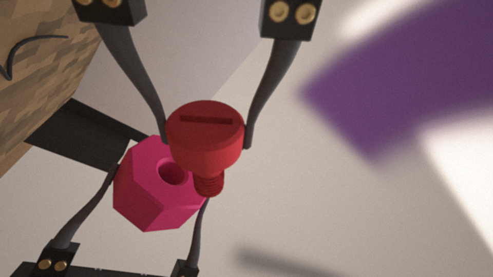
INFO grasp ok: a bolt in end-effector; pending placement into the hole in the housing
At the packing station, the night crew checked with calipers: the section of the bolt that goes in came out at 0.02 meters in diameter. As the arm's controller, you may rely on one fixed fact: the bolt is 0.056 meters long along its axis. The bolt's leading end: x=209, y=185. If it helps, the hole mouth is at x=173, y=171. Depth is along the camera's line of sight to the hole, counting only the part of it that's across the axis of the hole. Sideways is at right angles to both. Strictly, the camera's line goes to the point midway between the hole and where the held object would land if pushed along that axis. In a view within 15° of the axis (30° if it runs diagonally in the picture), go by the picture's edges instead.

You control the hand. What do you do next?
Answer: Tilt the bolt's tail end 27° right and 21° away from the camera, pivoting on its leading end. Move the bolt 25 mm left and 5 mm away from the camera. Then guide it straight in.
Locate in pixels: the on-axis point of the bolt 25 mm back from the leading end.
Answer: x=208, y=161
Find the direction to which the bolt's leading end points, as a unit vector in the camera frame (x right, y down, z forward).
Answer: [-0.08, 0.72, 0.69]
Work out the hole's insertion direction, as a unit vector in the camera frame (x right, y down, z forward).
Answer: [-0.61, 0.65, 0.46]
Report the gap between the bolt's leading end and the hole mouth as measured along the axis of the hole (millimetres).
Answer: 17
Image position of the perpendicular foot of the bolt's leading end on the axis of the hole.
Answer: x=184, y=157
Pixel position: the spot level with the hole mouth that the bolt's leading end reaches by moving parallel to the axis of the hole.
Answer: x=196, y=198
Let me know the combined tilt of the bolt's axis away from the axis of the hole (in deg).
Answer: 34
